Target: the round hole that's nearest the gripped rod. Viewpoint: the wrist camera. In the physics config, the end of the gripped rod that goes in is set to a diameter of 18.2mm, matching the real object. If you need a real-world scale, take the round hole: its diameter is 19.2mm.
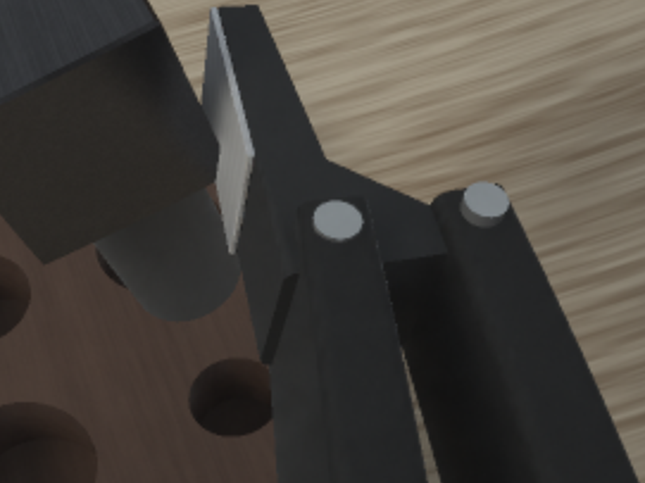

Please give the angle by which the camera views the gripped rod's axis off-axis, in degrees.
32

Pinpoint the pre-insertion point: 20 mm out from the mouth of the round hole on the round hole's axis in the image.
(228, 355)

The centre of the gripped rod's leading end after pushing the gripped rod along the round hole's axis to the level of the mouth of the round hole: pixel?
(214, 401)

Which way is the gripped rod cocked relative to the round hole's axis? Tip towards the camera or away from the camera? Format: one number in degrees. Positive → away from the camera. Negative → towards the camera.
2

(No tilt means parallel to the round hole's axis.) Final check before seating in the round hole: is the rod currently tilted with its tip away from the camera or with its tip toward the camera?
It is tilted with its tip 2° away from the camera.

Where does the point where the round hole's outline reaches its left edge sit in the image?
(188, 404)

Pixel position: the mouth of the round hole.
(234, 396)

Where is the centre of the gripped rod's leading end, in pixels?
(190, 277)

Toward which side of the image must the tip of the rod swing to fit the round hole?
Left

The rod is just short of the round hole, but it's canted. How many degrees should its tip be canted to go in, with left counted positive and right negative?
+11°

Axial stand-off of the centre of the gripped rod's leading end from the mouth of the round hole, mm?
51.8 mm

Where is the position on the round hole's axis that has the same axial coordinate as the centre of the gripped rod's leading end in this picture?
(215, 271)

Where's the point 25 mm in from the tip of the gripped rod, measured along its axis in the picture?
(140, 200)

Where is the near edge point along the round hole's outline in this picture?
(241, 436)

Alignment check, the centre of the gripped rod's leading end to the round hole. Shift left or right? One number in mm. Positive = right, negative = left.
4.2

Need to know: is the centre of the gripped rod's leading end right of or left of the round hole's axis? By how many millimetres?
4.2 mm left

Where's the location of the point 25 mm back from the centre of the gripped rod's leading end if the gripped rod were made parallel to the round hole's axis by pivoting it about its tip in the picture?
(172, 187)
